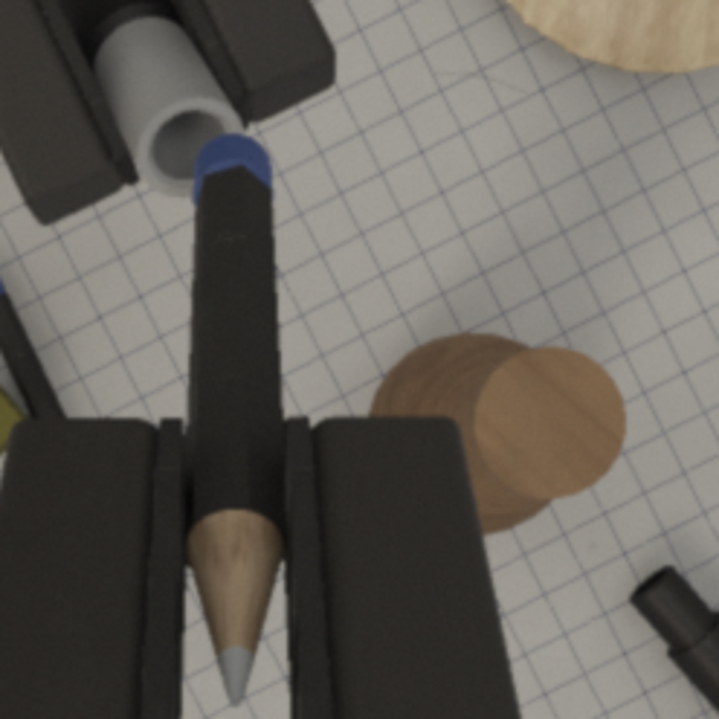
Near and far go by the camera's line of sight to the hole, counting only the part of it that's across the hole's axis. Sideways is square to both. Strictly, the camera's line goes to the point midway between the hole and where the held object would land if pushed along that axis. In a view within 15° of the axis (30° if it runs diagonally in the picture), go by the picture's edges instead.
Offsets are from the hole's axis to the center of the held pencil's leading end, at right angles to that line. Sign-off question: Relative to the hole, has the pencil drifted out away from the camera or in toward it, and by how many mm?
In toward the camera, 2.7 mm
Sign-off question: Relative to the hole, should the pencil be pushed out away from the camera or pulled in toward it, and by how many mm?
Out away from the camera, 2.7 mm
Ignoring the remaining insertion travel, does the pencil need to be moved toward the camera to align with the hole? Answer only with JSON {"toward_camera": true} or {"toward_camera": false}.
{"toward_camera": false}
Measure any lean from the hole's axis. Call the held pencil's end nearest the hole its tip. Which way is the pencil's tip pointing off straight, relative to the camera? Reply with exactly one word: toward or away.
away
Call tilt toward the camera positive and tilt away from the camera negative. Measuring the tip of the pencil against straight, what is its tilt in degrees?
-14.7°
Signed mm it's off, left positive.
-3.5 mm
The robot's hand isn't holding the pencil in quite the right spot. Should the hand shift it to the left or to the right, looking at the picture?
It should shift it to the left.
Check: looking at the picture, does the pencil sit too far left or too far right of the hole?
Too far right
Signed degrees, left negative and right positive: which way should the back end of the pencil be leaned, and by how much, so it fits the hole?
+12.2°
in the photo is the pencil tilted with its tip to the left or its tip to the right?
right
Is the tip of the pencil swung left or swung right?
It's swung right.
